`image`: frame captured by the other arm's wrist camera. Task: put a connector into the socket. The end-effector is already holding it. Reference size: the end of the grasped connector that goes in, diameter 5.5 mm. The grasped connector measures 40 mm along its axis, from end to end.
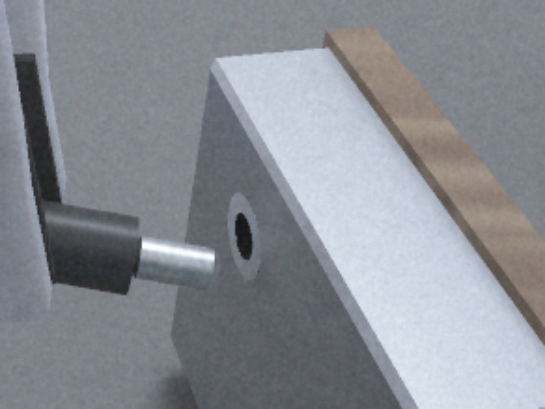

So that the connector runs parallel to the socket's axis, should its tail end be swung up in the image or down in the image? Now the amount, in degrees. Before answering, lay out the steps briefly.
Leading end at x=216, y=270
20 mm back along its center line: x=63, y=244
If it were straight, that would be at x=65, y=288
The difference has a component of 44.7 px up in the image
At about 7.93 px/mm, that's 44.7 / 7.93 = 5.6 mm
Its tail end leans asin(5.6 / 20) = 16° that way, so its leading end points down in the image
=> down, 16°

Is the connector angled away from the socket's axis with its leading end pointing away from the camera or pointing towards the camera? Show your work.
If it were straight, the connector would be seen about 72° from end-on
It's seen about 81° from end-on
Its tail end leans 81 - 72 = 9° away from the camera, so its leading end points towards the camera
=> towards

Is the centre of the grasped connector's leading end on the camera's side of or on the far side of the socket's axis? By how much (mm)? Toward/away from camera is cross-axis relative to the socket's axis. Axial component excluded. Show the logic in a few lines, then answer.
Leading end at x=216, y=270, socket at x=243, y=236
Gap along the axis ≈ 3.5 mm
Pushed straight in, it lands at x=242, y=267
Its miss has a component of 6.0 px away from the camera
Scale that way ≈ 2.65 px/mm
Offset = 6.0 / 2.65 = 2.3 mm
=> far side, 2.3 mm
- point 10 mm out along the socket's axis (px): x=168, y=245
